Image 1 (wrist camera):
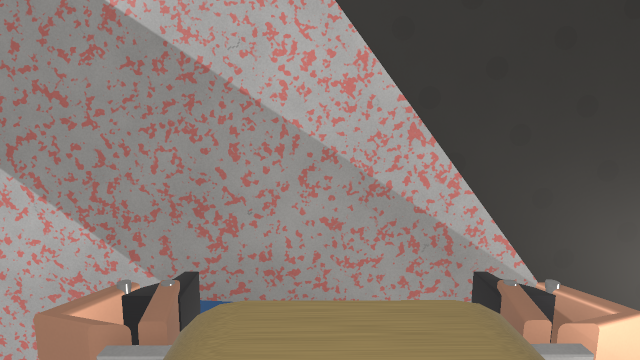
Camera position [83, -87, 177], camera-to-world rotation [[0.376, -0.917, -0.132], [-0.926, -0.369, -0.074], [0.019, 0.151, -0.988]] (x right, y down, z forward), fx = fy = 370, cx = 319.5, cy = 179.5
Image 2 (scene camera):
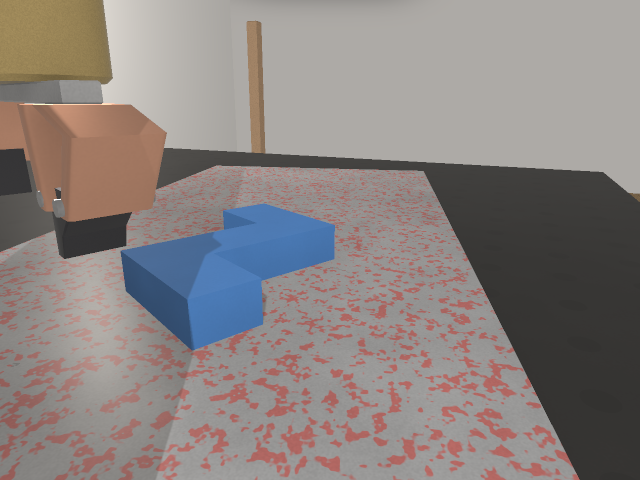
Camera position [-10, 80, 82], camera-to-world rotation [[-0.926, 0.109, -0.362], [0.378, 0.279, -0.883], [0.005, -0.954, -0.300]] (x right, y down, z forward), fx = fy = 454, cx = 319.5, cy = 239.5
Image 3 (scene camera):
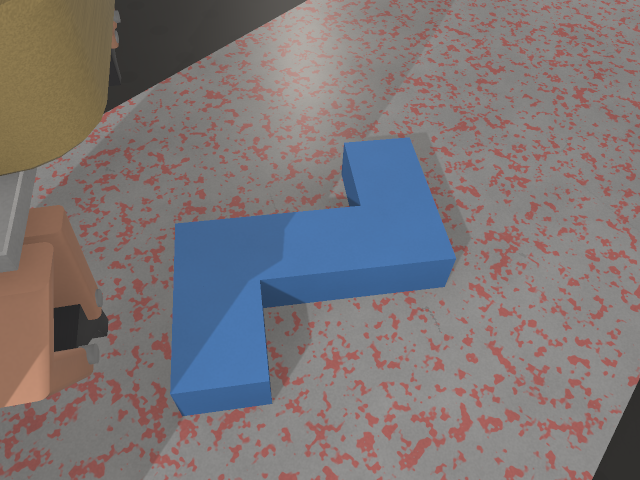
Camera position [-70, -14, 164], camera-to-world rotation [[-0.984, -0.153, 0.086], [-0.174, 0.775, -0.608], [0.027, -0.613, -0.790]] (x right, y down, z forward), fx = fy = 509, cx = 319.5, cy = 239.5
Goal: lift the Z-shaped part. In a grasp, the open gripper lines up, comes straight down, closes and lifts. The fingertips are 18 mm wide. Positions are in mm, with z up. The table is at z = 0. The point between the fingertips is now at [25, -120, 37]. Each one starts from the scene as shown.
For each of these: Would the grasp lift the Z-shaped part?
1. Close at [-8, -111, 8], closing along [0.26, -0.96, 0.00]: Yes.
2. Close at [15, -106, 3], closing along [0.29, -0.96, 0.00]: No.
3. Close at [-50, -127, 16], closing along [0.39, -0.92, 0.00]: Yes.
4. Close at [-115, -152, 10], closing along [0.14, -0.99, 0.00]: No.
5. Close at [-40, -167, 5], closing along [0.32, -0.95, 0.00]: No.
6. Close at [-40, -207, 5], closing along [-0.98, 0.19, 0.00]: No.
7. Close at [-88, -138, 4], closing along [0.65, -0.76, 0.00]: Yes.
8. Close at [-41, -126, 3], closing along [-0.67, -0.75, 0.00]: No.
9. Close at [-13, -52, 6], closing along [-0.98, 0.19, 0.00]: No.
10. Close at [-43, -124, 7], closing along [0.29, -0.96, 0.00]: Yes.
